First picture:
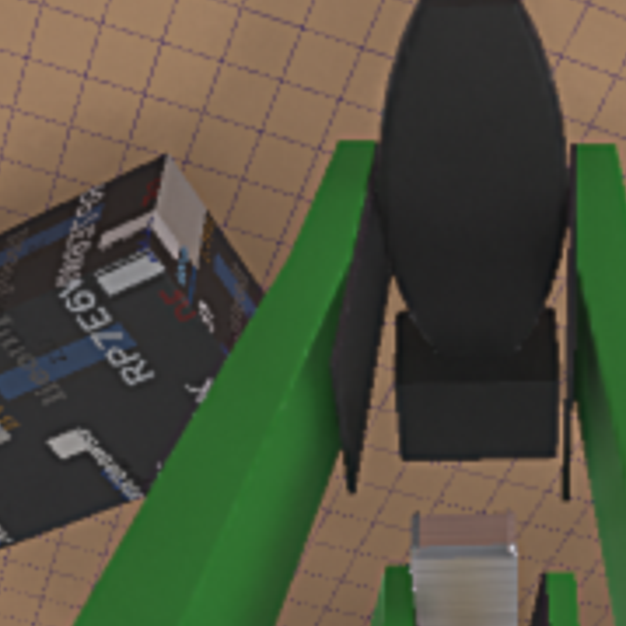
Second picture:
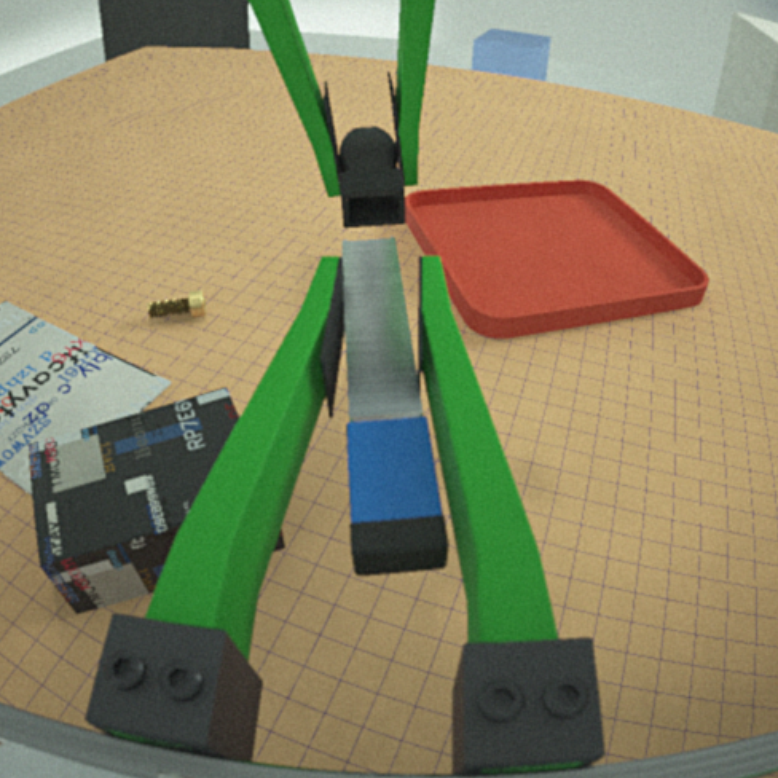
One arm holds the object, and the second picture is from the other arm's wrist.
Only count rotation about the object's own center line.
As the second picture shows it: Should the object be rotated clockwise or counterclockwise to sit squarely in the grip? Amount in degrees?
5 degrees counterclockwise
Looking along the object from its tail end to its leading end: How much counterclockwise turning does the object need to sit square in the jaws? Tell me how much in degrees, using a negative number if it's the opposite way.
-5
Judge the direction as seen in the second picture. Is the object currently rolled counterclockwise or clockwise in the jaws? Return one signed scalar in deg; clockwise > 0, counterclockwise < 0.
5
